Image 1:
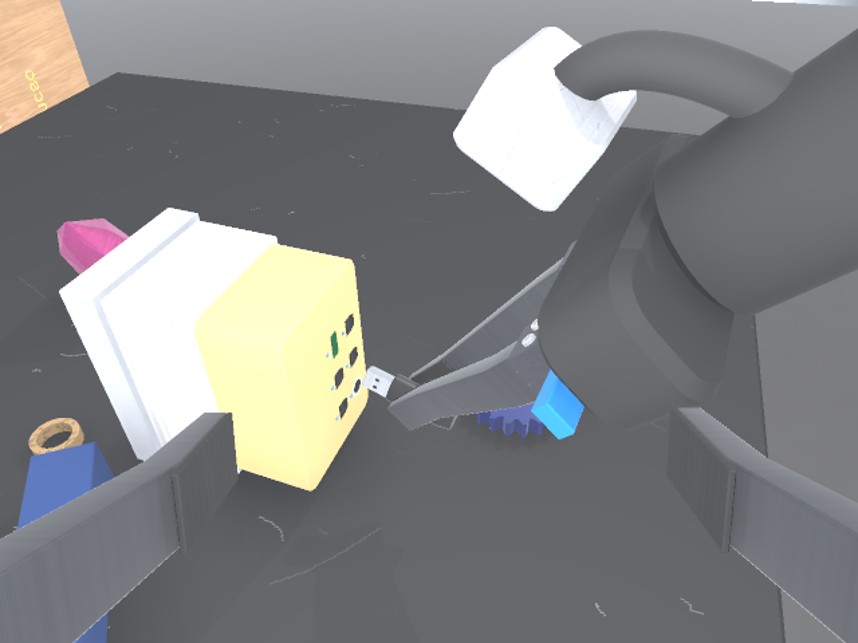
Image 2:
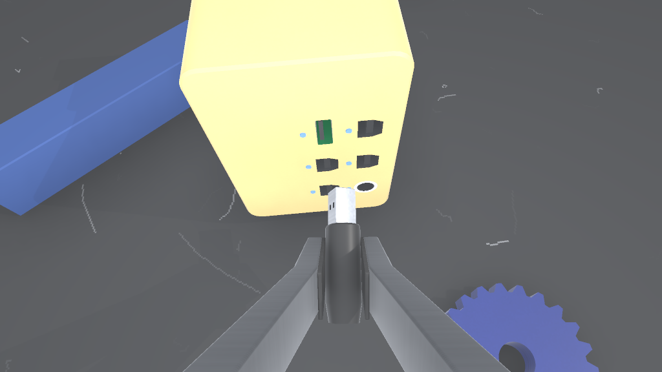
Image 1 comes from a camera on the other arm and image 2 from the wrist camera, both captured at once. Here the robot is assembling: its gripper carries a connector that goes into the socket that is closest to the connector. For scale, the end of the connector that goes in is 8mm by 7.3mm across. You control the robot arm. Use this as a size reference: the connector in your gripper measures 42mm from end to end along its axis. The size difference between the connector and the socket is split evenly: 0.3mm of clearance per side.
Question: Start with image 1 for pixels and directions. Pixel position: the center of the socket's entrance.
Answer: [339, 377]
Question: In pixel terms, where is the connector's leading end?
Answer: [367, 374]
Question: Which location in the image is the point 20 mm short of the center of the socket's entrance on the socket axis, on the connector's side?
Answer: [381, 388]
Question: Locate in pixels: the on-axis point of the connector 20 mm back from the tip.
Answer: [408, 395]
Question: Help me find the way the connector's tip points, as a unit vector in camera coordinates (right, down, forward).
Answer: [-0.88, -0.43, 0.18]
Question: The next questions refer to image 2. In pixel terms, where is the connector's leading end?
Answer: [342, 190]
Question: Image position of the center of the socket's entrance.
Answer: [327, 164]
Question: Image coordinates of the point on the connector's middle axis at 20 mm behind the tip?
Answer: [342, 250]
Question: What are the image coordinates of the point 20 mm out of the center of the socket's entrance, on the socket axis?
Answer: [331, 215]
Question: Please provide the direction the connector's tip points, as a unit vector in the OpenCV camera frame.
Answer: [-0.01, -0.96, 0.27]
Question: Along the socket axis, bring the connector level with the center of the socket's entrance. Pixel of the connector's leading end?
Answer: [338, 160]
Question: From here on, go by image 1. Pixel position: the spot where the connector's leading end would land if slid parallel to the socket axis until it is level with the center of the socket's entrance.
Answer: [343, 367]
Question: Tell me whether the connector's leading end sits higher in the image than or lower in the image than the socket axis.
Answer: Higher
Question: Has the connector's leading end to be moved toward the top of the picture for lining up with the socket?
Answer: No
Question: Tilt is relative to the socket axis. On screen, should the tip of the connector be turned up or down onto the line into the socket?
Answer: down
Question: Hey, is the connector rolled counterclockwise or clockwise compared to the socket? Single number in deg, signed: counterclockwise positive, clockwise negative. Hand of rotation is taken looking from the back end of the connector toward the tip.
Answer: -20
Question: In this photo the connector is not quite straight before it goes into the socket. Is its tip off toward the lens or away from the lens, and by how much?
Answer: Toward the lens, 7°
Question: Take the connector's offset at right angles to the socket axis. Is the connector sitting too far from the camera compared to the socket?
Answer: Yes
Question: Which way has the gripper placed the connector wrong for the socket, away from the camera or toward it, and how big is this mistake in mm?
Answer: Away from the camera, 1.3 mm.
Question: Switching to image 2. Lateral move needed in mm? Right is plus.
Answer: -4.2 mm
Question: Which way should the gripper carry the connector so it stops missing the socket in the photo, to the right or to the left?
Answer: It should carry it to the left.
